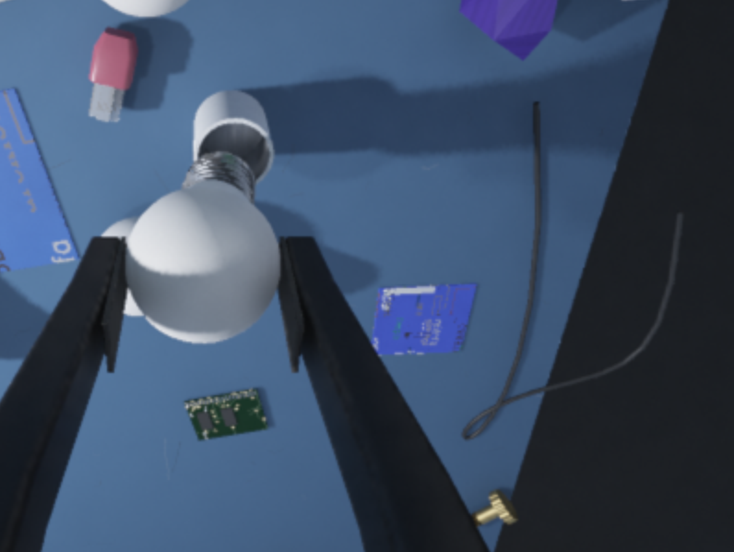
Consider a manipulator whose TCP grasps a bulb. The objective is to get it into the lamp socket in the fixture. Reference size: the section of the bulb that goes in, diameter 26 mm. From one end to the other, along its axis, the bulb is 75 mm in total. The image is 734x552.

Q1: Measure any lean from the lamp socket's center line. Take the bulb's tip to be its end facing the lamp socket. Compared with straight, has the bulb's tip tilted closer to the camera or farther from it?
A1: Farther from the camera.

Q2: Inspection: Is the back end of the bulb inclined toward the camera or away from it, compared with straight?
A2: The back end is inclined 3.7° toward the camera.

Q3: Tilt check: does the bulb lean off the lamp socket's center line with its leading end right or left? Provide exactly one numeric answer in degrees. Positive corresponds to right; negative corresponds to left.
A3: 6.6

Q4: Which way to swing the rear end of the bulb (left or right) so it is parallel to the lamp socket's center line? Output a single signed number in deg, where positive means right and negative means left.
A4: 6.6

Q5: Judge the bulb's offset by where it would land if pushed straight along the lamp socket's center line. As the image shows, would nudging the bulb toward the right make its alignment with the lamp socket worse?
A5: No

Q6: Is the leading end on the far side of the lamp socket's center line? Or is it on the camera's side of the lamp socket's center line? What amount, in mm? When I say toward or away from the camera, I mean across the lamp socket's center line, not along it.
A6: far side, 5.1 mm
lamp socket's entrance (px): (233, 156)
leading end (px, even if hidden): (220, 183)
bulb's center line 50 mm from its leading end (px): (204, 256)
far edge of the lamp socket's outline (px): (235, 187)
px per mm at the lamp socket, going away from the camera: 2.4
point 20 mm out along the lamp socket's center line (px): (236, 181)
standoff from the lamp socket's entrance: 10.8 mm
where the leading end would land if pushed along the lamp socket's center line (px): (219, 169)
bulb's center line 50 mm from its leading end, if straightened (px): (225, 265)
